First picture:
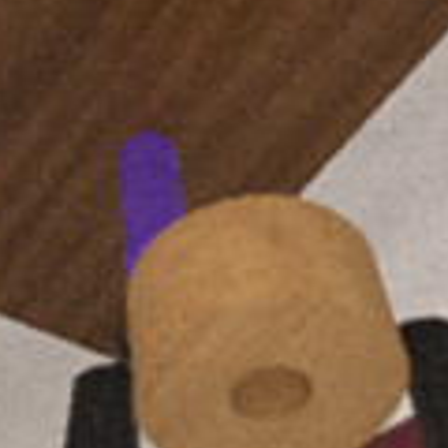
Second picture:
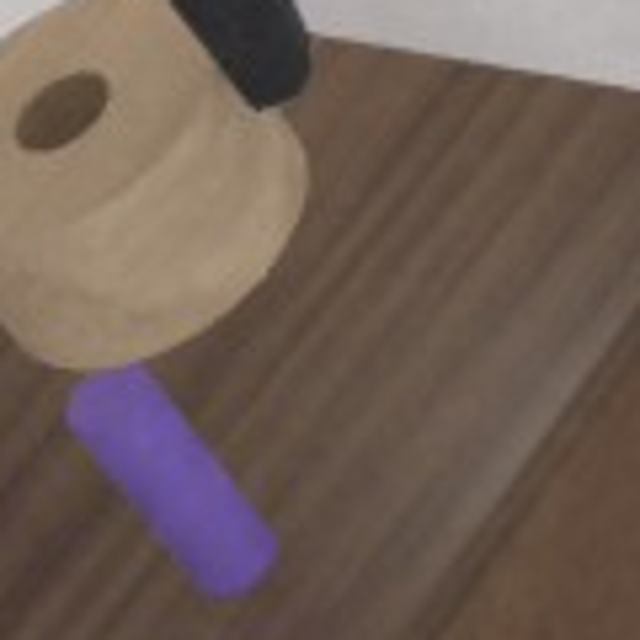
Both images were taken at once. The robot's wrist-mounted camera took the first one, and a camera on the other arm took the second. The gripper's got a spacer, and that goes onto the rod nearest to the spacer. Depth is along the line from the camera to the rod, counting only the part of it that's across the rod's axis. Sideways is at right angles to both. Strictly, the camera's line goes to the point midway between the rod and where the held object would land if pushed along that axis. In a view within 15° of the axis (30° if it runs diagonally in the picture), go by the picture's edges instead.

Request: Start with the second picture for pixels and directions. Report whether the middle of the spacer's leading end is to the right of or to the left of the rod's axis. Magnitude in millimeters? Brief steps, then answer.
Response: Leading end at [155, 238], rod at [106, 395]
Gap along the axis ≈ 11.4 mm
Pushed straight on, it lands at [217, 321]
Its miss has a component of 133.1 px to the right
Scale that way ≈ 11.01 px/mm
Offset = 133.1 / 11.01 = 12.1 mm
Answer: right, 12.1 mm
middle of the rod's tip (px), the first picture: [157, 266]
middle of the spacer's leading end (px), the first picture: [252, 292]
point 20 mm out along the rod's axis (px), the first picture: [168, 379]
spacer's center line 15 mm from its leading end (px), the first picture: [269, 384]
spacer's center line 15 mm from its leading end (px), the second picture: [70, 123]
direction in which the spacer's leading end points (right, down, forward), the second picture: [0.46, 0.62, 0.64]
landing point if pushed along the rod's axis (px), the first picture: [241, 232]
